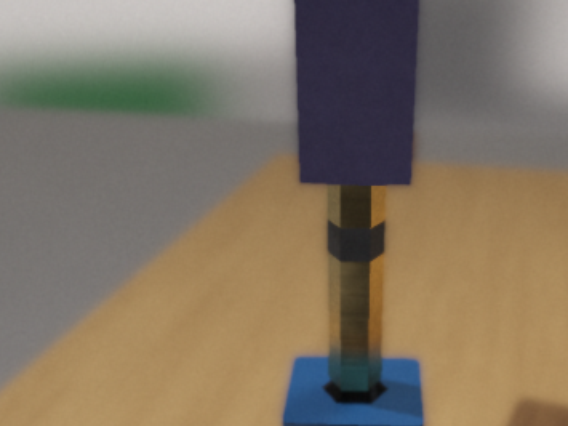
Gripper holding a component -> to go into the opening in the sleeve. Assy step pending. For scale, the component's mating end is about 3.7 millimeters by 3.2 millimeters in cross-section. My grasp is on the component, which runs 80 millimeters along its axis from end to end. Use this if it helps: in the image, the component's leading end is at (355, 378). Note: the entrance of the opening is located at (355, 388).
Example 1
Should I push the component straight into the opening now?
Yes. It's lined up and straight, so guide it straight in.
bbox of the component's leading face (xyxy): [329, 366, 380, 391]
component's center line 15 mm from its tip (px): (356, 167)
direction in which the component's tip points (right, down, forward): [-0.01, 0.87, 0.49]
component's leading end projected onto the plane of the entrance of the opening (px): (355, 388)
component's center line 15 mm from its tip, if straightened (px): (356, 167)
